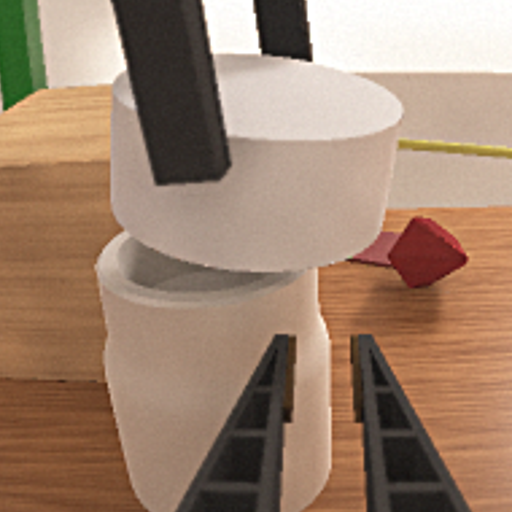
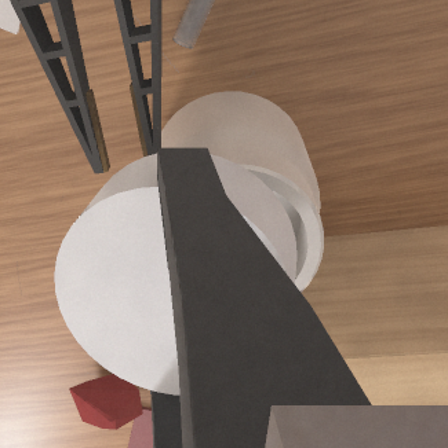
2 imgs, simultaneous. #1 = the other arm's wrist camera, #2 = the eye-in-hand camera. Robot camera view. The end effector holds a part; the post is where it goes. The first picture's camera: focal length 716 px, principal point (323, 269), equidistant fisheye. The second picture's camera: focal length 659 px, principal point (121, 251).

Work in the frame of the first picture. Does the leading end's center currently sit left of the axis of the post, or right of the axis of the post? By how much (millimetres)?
right, 10.5 mm
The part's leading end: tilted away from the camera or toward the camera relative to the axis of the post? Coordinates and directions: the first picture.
away
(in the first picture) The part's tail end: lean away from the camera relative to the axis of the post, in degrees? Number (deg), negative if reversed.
-4
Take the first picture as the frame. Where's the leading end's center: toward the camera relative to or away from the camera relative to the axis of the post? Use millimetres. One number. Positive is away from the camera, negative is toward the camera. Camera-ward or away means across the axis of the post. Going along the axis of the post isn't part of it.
-10.6
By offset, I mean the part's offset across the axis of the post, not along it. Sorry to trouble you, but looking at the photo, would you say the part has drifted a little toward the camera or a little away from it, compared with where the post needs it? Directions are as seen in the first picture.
toward
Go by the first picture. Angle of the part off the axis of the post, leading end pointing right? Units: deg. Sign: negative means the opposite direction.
-8
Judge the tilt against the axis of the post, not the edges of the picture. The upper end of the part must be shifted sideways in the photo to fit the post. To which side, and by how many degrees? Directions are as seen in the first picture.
Left, 8°
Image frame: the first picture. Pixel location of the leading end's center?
(247, 202)
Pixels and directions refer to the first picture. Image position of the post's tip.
(205, 248)
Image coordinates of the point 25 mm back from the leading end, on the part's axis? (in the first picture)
(258, 92)
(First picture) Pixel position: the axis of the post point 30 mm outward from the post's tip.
(194, 127)
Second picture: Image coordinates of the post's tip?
(232, 248)
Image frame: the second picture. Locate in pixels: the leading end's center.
(187, 251)
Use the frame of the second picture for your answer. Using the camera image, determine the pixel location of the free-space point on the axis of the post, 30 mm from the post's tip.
(236, 302)
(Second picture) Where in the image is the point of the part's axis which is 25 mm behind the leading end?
(168, 297)
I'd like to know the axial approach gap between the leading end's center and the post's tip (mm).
15.1 mm
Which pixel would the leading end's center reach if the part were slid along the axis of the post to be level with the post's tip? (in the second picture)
(188, 227)
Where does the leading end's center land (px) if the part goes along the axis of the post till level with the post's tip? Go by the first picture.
(251, 263)
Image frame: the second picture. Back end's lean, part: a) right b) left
b
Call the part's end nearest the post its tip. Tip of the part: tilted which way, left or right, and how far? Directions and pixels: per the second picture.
9° to the right
